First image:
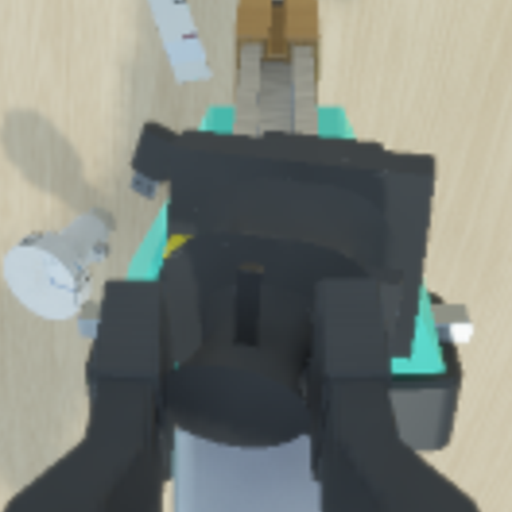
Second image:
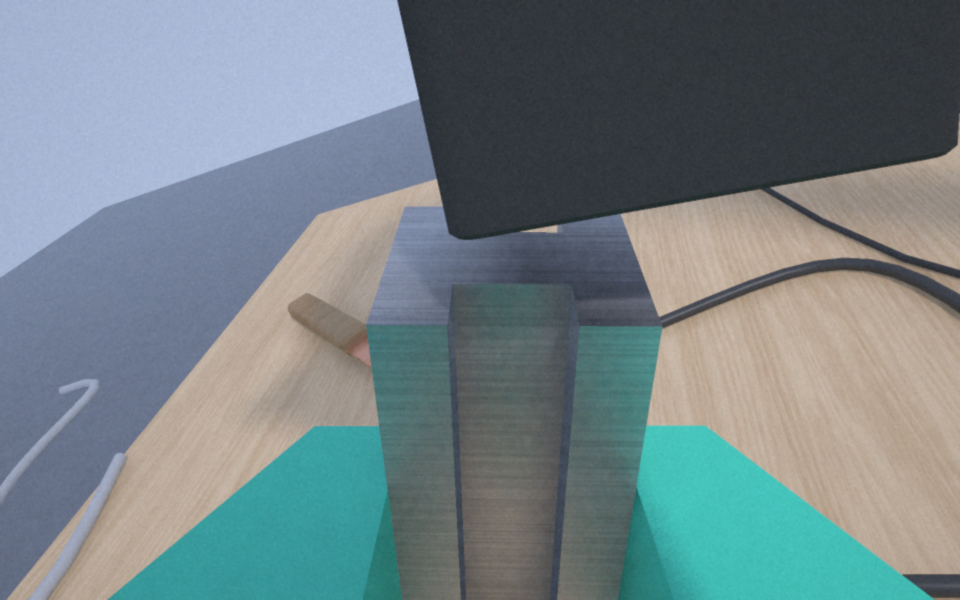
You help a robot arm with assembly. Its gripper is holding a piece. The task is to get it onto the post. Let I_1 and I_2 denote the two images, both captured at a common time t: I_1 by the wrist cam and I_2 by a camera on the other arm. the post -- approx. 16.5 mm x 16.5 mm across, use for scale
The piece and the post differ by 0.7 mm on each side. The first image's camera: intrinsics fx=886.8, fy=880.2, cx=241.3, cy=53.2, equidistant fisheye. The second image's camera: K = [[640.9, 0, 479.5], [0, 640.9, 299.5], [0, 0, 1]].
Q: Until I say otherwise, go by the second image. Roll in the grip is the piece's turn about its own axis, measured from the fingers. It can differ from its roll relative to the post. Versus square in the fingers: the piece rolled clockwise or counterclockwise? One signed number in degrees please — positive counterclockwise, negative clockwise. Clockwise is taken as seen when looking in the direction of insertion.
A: -2
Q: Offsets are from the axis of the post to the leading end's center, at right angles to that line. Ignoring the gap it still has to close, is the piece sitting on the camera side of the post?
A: No
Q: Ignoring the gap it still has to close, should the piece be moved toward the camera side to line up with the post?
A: Yes
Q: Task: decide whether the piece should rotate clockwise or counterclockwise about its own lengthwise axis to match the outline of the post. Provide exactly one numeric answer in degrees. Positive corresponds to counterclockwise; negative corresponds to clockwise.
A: 0
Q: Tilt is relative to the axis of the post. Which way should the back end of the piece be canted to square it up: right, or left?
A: It should be canted right.
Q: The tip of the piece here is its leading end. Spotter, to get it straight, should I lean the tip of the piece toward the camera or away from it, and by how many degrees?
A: Away from the camera, 10°
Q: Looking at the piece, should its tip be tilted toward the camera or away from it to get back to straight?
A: away
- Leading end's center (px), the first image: (319, 193)
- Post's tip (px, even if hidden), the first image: (274, 176)
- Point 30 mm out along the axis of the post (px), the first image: (272, 271)
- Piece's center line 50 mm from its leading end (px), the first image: (264, 326)
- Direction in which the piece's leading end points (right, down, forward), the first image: [0.23, -0.22, 0.95]
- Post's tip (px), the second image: (511, 256)
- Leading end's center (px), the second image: (649, 161)
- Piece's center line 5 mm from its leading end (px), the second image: (640, 77)
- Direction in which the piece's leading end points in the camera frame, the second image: [0.20, 0.92, 0.34]
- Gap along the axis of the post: 6.4 mm
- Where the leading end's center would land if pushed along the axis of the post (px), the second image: (637, 253)
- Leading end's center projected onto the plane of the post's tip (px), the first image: (318, 175)
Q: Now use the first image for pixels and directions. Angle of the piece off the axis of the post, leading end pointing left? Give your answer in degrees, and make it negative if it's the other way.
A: -10
